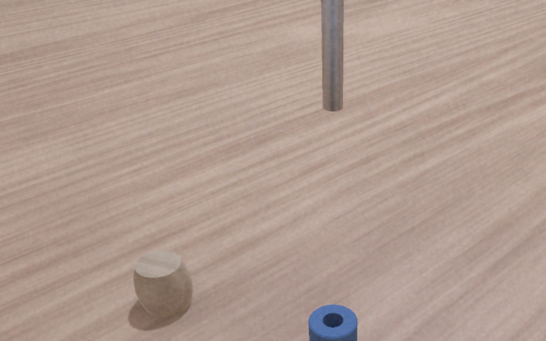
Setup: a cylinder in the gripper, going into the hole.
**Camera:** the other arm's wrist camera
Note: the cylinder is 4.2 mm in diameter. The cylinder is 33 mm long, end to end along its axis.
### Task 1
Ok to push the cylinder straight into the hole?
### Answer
Yes. It's lined up and straight, so push it straight in.
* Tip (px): [332, 107]
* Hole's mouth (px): [333, 320]
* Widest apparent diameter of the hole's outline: 21 px
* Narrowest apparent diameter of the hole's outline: 14 px
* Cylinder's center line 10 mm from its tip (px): [332, 58]
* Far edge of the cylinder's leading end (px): [332, 102]
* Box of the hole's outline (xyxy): [322, 312, 343, 327]
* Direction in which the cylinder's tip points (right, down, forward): [-0.04, 0.76, 0.65]
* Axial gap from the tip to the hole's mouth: 61.6 mm
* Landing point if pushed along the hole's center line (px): [334, 320]
